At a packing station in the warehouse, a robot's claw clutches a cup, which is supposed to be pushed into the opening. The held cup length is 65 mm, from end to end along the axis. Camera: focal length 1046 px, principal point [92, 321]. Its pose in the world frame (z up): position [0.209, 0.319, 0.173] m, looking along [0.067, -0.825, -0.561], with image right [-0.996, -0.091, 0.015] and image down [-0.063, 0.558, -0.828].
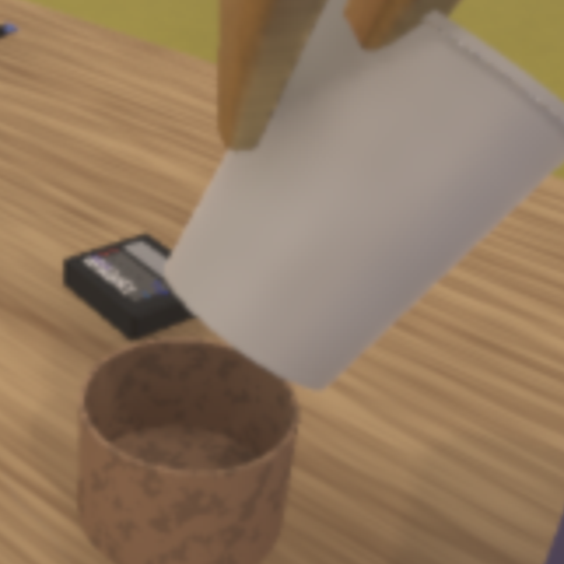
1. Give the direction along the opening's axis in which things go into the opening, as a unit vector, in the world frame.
[0.00, 0.00, -1.00]

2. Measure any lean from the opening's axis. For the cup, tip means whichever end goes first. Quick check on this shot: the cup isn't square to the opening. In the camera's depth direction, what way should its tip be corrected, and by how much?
Away from the camera, 17.9°

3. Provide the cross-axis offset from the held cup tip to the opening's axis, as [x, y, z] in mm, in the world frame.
[10.0, -4.0, 0.0]

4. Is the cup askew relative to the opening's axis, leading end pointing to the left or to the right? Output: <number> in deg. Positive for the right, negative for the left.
-30.1

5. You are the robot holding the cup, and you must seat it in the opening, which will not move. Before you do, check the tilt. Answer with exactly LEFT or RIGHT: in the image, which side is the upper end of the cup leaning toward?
RIGHT

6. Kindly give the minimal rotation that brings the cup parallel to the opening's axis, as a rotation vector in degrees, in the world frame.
[-14, 32, 0]

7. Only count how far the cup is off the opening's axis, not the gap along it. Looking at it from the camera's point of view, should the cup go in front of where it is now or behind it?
behind

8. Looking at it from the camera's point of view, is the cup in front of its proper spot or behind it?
front

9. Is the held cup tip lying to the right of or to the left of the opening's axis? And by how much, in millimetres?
10.3 mm right

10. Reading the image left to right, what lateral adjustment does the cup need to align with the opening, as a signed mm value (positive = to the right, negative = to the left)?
-10.3 mm

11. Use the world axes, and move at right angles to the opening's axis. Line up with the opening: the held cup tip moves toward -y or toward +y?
-y

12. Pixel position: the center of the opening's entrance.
[188, 400]

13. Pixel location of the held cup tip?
[245, 324]

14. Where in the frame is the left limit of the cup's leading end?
[164, 268]

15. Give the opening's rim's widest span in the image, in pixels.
209

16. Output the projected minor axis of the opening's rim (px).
129

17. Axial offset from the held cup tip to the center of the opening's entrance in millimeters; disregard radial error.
23.4 mm

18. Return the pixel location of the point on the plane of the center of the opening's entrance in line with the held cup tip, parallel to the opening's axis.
[235, 415]

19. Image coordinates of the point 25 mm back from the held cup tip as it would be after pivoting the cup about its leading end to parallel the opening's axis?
[258, 214]

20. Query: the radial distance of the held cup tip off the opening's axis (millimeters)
10.8

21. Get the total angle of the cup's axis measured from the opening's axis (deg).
34.6
